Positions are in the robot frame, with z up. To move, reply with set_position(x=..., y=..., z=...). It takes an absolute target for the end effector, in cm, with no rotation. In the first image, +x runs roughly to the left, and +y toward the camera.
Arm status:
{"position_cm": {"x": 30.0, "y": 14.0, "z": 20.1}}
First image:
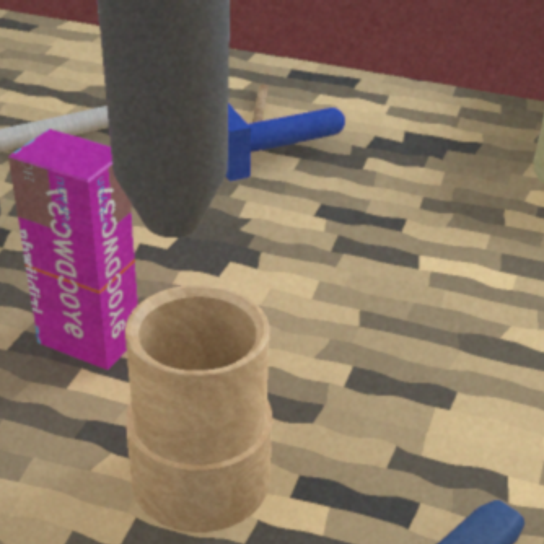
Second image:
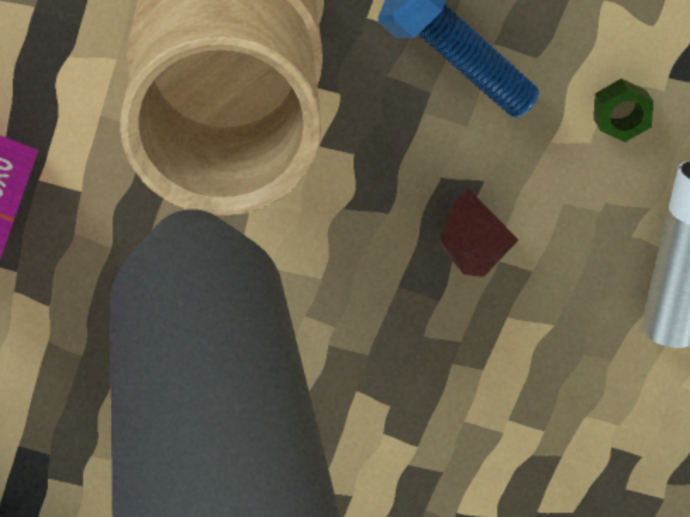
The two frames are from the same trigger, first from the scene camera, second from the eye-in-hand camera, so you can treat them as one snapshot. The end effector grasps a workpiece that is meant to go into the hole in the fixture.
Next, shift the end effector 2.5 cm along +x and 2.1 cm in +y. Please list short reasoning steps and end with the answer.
Now at {"x": 30.0, "y": 14.0, "z": 20.1}
Move by {"x": 2.5, "y": 2.1, "z": 0.0}
x: 30.0 + 2.5 = 32.5
y: 14.0 + 2.1 = 16.1
z: 20.1 + 0.0 = 20.1
Final answer: set_position(x=32.5, y=16.1, z=20.1)

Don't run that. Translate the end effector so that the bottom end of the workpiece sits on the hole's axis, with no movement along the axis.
set_position(x=29.4, y=14.5, z=20.1)
